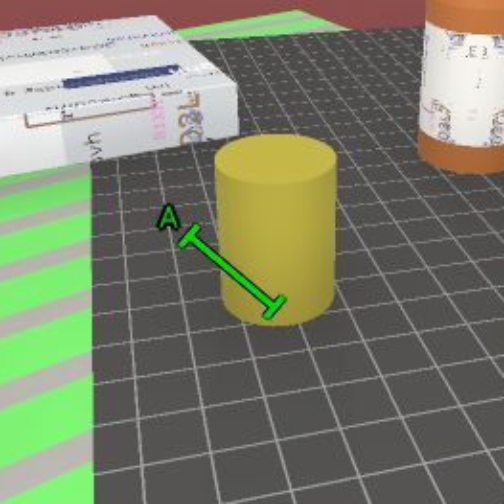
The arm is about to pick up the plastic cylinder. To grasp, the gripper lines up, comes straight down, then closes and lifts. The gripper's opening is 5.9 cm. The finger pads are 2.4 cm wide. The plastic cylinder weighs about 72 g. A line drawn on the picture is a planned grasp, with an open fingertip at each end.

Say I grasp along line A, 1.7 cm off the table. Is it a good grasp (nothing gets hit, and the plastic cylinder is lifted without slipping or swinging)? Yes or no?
Yes
